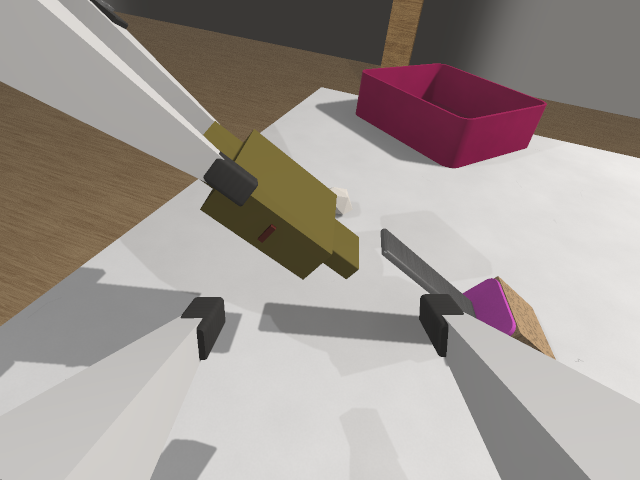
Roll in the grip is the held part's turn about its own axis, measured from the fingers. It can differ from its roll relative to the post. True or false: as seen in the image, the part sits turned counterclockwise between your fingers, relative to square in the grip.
False
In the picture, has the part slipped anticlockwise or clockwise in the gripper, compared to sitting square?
clockwise
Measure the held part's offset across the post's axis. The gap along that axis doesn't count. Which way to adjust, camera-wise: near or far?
Far.
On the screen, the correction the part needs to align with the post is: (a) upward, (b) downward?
(a) upward
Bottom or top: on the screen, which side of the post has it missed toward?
bottom
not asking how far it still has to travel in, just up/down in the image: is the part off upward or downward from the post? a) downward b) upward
a
